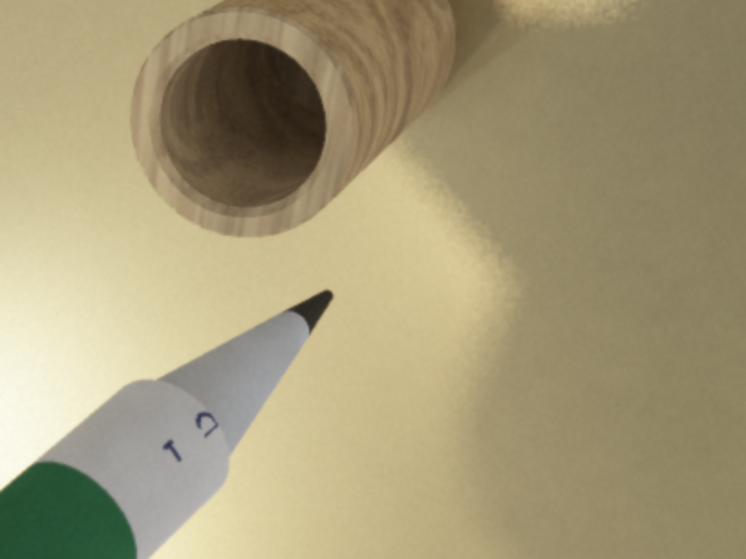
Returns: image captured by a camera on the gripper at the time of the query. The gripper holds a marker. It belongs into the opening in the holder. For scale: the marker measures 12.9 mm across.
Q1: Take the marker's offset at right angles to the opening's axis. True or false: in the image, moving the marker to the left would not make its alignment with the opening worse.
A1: True
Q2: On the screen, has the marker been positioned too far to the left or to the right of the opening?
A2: It has been positioned too far to the right.
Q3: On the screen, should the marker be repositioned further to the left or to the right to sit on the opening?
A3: It should be repositioned further to the left.
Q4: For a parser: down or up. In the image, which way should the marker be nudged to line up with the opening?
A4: up
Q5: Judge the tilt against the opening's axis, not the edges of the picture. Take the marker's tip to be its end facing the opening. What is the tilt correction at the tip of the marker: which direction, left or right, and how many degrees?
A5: Left, 9°
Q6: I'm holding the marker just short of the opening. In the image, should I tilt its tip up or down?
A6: Down
